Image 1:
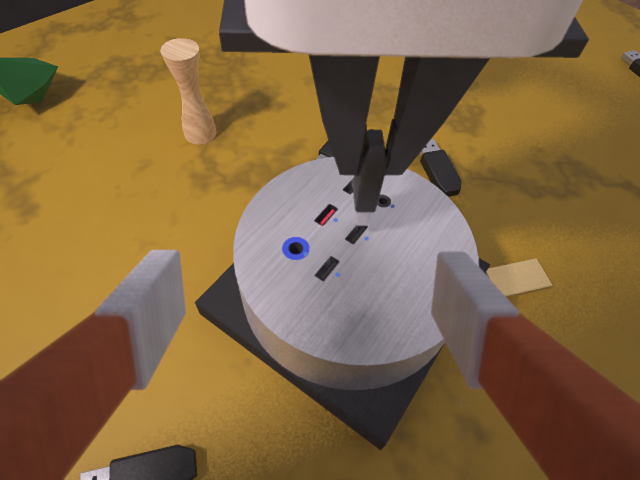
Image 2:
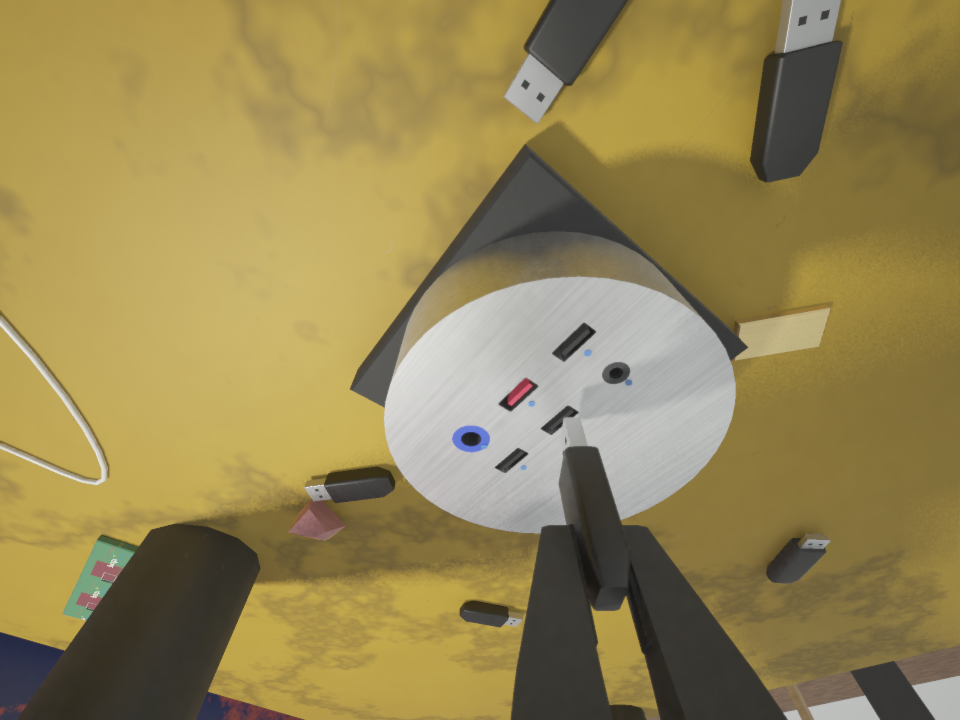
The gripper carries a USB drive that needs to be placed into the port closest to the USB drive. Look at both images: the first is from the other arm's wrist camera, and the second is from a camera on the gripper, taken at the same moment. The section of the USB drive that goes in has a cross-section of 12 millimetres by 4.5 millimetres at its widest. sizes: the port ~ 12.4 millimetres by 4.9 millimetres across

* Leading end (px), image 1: (360, 214)
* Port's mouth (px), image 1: (356, 232)
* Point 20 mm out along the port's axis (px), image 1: (361, 205)
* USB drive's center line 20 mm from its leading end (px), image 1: (366, 185)
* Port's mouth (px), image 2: (559, 420)
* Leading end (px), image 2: (569, 432)
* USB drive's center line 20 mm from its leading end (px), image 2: (583, 491)
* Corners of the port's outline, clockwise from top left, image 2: (539, 428), (567, 404), (579, 412), (551, 435)
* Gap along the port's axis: 0.009 m
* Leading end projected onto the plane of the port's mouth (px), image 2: (564, 411)
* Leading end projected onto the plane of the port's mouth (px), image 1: (358, 226)
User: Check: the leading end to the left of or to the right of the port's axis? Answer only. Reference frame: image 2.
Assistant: Right
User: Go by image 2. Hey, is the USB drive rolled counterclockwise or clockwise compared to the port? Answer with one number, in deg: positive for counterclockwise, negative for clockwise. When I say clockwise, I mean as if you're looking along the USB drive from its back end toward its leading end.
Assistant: 37.5
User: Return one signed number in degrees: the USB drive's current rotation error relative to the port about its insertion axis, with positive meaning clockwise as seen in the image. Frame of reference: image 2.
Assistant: -37.5
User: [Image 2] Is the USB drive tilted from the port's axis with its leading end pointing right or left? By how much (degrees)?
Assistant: 0.1 degrees left
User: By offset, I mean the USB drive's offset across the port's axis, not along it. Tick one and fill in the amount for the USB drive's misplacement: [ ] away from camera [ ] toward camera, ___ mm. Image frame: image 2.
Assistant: Toward camera, 3 mm
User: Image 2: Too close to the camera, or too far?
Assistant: Too close.
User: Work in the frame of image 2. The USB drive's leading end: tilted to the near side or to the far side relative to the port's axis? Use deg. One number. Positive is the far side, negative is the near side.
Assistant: -1.0
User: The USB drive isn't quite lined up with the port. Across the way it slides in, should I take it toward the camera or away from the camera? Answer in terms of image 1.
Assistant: toward
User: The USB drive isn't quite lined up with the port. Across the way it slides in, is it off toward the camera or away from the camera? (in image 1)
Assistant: away
